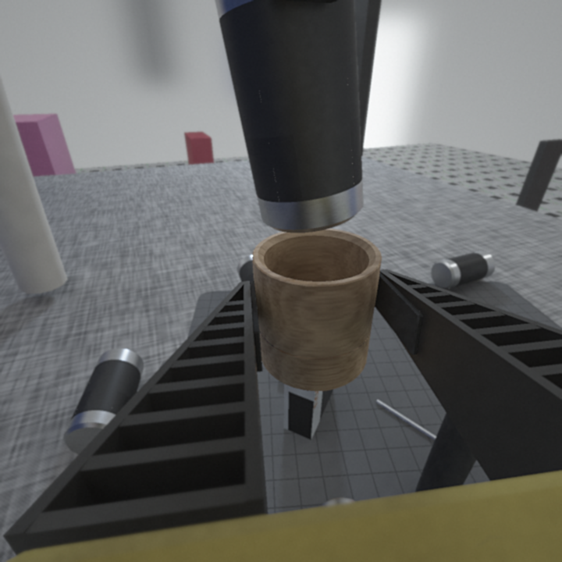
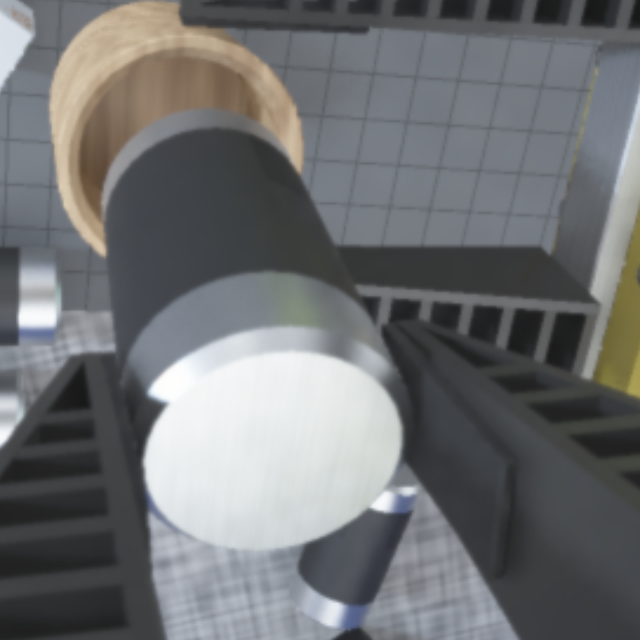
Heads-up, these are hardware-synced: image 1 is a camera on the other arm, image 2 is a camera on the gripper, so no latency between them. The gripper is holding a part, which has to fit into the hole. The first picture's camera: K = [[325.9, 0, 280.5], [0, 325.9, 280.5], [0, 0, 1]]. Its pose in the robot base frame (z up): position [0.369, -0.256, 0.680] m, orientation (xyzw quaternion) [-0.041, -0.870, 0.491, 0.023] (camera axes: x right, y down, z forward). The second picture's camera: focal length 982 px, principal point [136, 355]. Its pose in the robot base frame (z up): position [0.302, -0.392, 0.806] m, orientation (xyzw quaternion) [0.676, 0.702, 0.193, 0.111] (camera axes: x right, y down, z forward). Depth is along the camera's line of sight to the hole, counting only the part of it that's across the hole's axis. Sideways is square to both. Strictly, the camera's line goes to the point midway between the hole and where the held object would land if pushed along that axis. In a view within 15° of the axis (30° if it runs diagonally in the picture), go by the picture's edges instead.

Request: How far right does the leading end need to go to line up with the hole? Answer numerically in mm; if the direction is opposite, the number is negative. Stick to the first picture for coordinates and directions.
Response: 1.6
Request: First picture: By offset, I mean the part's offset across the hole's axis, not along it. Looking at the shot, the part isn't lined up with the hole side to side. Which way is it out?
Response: Left
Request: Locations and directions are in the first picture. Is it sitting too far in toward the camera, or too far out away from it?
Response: Too far in toward the camera
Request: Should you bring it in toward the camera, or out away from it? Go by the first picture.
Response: Out away from it
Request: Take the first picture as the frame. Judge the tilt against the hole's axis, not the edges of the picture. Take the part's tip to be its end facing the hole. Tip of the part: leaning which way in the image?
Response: Right
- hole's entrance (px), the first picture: [315, 251]
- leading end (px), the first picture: [312, 214]
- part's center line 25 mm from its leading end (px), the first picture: [301, 135]
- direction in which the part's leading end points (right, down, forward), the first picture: [0.17, 0.85, 0.51]
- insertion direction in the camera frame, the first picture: [0.03, 0.85, 0.52]
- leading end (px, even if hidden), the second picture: [199, 198]
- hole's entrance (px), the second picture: [181, 164]
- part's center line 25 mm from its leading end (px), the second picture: [219, 270]
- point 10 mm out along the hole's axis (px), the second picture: [190, 180]
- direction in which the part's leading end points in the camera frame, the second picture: [-0.07, -0.57, 0.82]
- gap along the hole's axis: 14.6 mm
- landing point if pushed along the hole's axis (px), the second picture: [186, 174]
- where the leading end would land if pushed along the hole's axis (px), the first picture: [311, 253]
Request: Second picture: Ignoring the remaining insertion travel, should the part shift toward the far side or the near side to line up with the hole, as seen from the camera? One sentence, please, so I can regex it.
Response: It should shift toward the near side.
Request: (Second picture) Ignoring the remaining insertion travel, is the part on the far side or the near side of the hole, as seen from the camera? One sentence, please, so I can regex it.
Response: It is on the far side.
